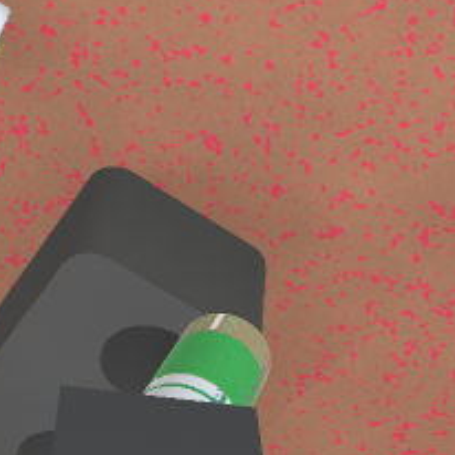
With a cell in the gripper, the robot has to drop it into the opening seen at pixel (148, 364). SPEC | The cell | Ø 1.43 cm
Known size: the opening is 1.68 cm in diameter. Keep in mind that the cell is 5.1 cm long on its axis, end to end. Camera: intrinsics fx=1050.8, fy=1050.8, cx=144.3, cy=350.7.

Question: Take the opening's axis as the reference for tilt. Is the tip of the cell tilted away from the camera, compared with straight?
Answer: Yes
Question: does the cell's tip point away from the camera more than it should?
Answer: yes
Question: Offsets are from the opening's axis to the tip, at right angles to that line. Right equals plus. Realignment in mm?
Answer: -12.0 mm
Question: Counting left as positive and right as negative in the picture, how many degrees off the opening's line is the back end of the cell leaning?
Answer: 13°
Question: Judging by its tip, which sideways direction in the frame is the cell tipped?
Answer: Right
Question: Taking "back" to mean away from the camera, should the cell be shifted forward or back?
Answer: back
